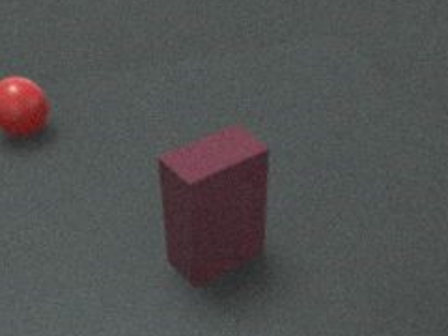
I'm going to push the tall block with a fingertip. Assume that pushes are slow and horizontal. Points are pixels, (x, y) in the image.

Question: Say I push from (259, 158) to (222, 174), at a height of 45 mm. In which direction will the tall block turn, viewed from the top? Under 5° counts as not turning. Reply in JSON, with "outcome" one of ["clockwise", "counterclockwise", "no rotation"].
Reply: {"outcome": "counterclockwise"}
